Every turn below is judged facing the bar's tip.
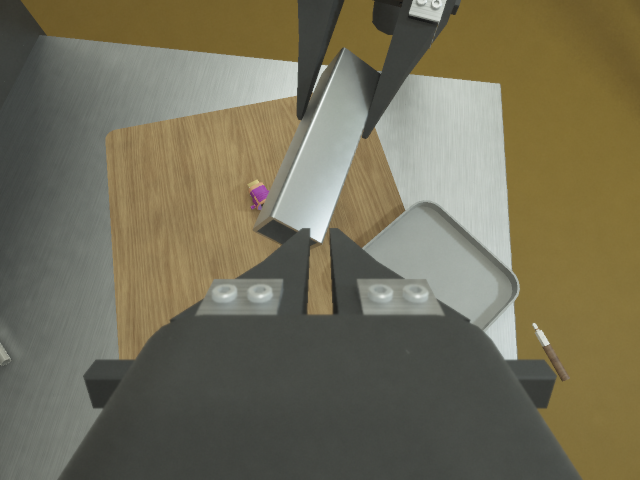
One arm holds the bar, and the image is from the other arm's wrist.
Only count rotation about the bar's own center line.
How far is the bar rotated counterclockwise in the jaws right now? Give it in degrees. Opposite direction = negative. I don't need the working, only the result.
-26.9
